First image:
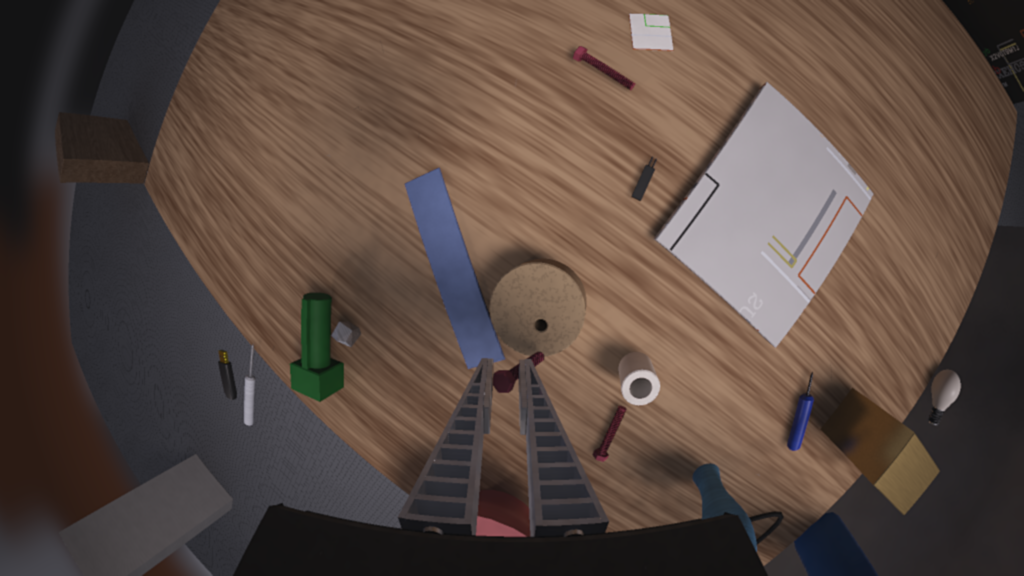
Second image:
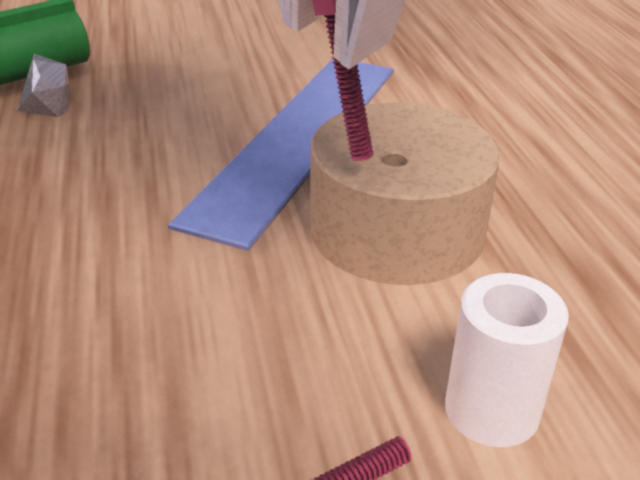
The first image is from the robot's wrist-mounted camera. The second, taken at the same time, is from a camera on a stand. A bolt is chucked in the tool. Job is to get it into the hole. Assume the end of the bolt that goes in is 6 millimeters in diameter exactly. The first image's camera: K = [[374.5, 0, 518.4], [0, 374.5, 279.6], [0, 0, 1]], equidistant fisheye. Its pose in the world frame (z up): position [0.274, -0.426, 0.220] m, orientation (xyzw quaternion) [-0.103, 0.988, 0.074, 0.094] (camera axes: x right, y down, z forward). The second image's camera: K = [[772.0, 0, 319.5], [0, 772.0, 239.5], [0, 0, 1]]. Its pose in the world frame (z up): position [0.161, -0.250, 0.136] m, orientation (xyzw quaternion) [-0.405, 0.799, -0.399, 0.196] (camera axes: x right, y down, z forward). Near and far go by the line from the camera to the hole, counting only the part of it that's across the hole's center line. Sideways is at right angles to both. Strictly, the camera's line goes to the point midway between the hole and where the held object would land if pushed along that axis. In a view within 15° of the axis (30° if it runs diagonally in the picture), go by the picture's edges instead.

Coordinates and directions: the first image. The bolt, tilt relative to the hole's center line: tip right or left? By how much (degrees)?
Right, 14.4°
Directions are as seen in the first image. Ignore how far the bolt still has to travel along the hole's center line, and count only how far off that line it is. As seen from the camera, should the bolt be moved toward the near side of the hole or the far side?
near
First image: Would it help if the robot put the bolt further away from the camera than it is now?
No
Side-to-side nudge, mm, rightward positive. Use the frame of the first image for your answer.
-7.1 mm
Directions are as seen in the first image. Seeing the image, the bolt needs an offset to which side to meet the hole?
The left
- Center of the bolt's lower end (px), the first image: (539, 356)
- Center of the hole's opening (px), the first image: (540, 325)
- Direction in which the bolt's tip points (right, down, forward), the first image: [0.46, -0.11, 0.88]
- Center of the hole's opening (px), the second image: (394, 158)
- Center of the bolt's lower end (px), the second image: (362, 156)
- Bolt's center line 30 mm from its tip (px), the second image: (340, 37)
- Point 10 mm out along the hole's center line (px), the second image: (397, 125)
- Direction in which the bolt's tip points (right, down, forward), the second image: [0.19, 0.88, 0.43]
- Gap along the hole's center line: 7.3 mm
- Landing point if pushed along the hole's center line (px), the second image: (361, 181)
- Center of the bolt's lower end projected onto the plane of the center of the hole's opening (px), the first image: (541, 352)
